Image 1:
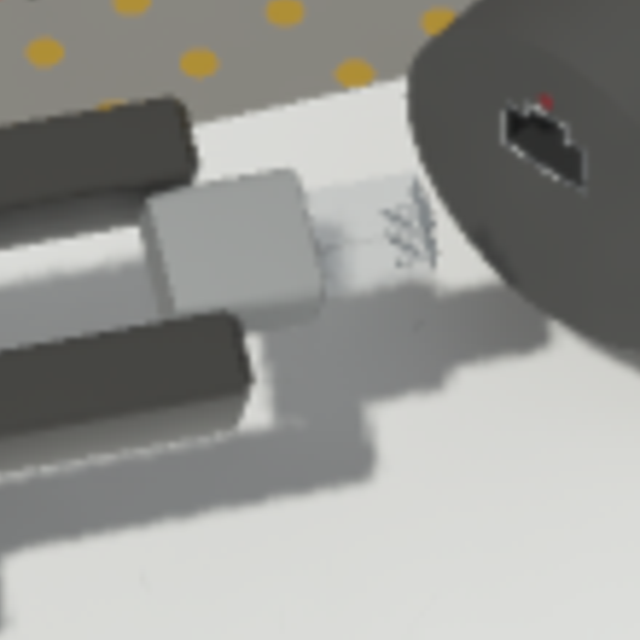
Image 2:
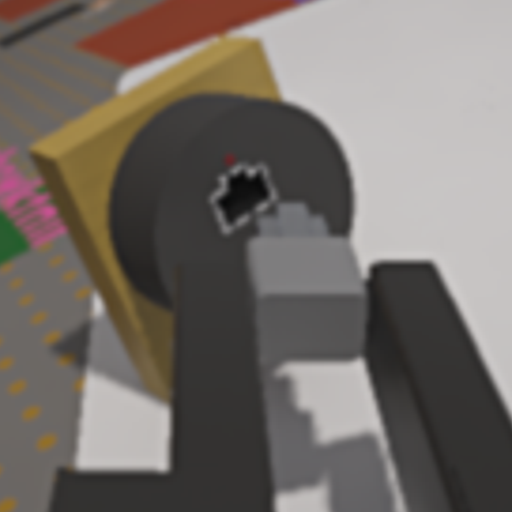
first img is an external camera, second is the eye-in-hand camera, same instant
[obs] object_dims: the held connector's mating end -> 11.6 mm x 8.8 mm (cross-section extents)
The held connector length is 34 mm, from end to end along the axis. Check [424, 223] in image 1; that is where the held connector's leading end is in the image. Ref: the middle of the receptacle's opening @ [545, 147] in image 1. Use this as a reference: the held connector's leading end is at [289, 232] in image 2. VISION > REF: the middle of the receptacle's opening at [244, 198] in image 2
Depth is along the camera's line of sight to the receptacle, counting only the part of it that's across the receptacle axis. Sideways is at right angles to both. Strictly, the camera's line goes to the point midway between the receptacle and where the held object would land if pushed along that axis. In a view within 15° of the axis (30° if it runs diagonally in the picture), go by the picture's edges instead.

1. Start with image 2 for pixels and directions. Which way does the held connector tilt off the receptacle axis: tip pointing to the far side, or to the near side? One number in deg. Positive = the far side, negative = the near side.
26
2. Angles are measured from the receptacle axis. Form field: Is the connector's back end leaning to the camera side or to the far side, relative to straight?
The back end leans 26° to the camera side.
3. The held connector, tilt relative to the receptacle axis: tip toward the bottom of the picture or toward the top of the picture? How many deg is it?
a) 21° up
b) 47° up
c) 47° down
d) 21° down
a
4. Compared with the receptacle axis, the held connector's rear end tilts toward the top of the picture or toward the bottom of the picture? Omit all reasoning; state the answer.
down
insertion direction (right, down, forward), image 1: [0.71, -0.56, 0.43]
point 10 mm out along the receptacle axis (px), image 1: [492, 193]
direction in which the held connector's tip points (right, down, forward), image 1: [0.98, -0.17, 0.10]
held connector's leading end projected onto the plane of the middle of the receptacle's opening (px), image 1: [521, 139]
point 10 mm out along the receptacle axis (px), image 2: [275, 207]
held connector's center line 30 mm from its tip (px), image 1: [186, 266]
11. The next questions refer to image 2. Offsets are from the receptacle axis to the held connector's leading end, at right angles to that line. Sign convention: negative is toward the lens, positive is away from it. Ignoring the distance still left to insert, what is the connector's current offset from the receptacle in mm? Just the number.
-1.8
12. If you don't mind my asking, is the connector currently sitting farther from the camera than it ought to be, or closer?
closer
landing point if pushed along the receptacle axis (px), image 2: [231, 212]
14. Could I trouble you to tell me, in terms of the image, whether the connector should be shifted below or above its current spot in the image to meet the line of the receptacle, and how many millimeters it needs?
Above, 3.5 mm
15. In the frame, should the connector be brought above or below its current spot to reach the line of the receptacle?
Above
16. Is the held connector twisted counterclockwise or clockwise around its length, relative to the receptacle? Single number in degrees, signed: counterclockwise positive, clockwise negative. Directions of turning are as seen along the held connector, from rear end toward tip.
-22
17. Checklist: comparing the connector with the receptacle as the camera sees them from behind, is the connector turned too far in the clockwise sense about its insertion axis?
Yes
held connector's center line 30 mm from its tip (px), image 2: [307, 316]
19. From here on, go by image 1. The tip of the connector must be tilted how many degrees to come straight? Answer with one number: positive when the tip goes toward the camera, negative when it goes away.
-15°
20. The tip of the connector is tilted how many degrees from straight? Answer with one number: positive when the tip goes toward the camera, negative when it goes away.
+15°
